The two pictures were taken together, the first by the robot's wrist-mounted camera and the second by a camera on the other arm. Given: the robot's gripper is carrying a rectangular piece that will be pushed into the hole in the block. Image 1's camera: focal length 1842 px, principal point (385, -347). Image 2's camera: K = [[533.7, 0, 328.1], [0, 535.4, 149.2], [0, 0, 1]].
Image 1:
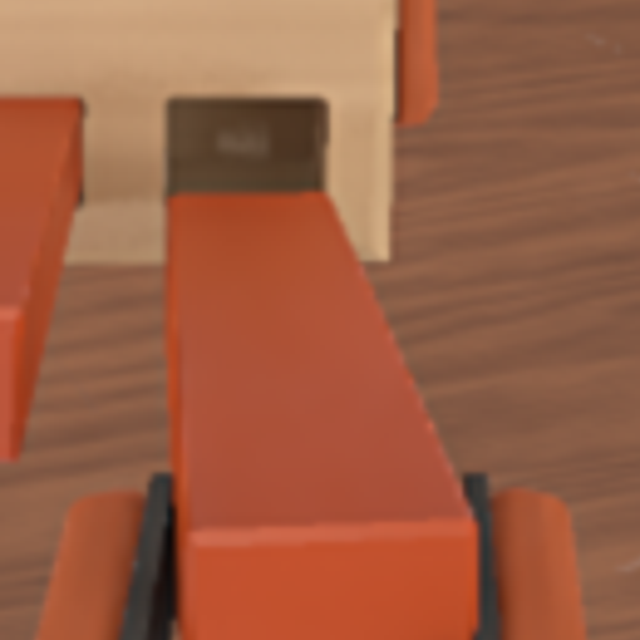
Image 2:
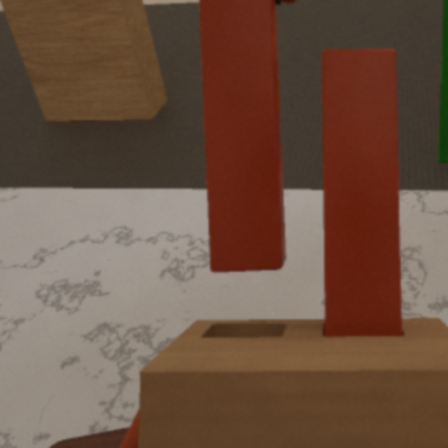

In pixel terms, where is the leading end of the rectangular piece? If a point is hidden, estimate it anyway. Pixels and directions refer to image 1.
(247, 250)
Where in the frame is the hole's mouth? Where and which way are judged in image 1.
(246, 154)
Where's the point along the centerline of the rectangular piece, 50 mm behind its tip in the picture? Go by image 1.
(296, 469)
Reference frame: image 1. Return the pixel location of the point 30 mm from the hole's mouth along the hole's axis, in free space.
(255, 263)
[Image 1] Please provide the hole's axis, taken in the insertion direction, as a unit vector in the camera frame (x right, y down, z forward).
[-0.10, -0.01, 1.00]
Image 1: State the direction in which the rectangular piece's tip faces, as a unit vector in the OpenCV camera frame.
[-0.13, 0.06, 0.99]
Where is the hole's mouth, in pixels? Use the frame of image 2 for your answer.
(245, 330)
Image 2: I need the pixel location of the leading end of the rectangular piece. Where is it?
(250, 267)
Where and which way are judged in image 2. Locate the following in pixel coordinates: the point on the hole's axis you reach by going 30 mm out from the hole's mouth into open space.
(245, 173)
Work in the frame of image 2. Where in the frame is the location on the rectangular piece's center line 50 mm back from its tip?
(239, 22)
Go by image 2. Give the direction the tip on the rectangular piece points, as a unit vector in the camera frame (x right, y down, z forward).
[0.05, 1.00, -0.02]
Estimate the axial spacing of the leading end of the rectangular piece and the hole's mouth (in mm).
11.2 mm
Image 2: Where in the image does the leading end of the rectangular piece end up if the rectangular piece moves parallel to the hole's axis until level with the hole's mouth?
(250, 323)
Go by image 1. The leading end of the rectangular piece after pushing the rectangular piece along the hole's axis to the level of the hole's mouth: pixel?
(244, 210)
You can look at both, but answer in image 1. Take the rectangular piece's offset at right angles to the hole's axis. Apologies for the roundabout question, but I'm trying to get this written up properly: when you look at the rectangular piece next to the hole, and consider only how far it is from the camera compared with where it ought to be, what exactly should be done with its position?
Move it closer to the camera
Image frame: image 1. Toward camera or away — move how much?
5.2 mm toward the camera.
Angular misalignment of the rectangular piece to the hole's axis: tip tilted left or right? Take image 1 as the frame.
left
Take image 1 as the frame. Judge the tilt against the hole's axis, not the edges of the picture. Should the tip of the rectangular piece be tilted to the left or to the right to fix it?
The tip should be tilted to the right.
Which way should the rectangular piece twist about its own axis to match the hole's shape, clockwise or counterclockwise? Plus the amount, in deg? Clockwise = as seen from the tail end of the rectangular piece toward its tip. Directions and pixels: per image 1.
clockwise, 1°
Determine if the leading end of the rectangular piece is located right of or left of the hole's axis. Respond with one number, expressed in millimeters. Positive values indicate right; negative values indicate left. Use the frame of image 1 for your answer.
-0.5
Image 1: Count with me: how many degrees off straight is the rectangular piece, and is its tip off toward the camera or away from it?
4 degrees, away from the camera.
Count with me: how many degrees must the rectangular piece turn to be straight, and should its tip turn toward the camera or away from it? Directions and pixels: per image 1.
4 degrees, toward the camera.
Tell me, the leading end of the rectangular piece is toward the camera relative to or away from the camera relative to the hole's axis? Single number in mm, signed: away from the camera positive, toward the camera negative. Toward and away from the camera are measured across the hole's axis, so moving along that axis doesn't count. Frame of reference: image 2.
5.1
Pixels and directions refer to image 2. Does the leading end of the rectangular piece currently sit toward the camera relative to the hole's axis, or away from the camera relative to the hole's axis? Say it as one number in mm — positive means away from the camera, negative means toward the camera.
5.1
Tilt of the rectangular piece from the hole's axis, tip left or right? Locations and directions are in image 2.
right
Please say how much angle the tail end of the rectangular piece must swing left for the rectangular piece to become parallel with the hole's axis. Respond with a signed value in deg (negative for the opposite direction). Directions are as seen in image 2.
-2
